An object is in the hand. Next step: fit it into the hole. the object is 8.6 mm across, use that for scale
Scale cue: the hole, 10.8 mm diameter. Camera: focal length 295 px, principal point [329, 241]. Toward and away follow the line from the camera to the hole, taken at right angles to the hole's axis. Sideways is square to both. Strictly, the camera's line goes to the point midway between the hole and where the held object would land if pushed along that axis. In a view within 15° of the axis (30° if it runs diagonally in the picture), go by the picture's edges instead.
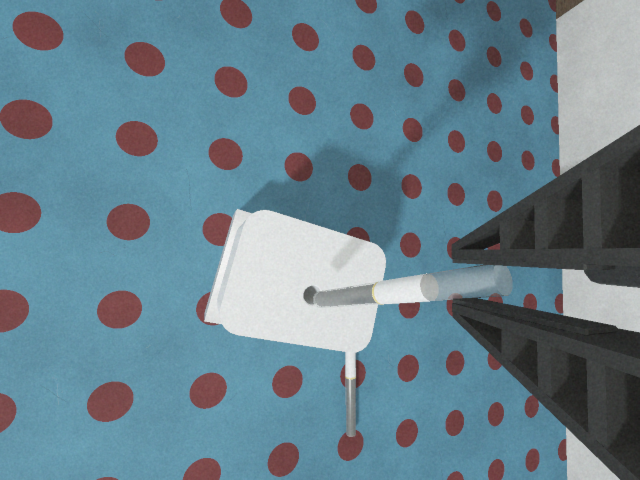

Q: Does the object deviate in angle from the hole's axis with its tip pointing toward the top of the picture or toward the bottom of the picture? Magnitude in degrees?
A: down, 12 degrees
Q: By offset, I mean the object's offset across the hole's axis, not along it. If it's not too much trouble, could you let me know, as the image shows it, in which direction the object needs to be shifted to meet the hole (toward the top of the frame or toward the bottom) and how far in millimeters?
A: Toward the top of the frame, 1 mm
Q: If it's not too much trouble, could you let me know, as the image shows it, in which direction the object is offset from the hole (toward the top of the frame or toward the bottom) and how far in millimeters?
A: Toward the bottom of the frame, 1 mm
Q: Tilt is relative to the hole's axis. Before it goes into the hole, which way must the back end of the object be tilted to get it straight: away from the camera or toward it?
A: The back end must be tilted 6° toward the camera.
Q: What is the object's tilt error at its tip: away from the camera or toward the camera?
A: The tip is off by 6° toward the camera.
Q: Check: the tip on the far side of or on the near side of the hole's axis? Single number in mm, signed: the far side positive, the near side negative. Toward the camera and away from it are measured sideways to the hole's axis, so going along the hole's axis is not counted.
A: -2
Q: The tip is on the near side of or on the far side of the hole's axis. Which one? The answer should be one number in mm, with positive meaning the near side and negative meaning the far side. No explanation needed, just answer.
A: 2
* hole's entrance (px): [312, 295]
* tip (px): [319, 299]
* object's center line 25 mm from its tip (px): [348, 296]
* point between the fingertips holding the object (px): [463, 280]
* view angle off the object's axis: 30 degrees
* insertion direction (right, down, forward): [-0.38, 0.06, 0.92]
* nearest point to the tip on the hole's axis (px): [324, 298]
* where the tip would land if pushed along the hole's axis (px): [308, 296]
